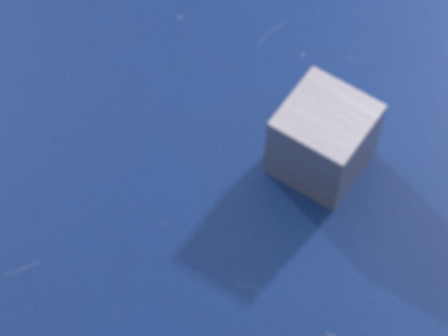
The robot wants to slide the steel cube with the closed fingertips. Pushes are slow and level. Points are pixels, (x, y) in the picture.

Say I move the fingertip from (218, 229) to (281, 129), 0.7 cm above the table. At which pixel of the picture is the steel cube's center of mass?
(323, 138)

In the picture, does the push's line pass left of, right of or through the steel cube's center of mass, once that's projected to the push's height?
Left of it

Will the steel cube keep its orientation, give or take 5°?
No.
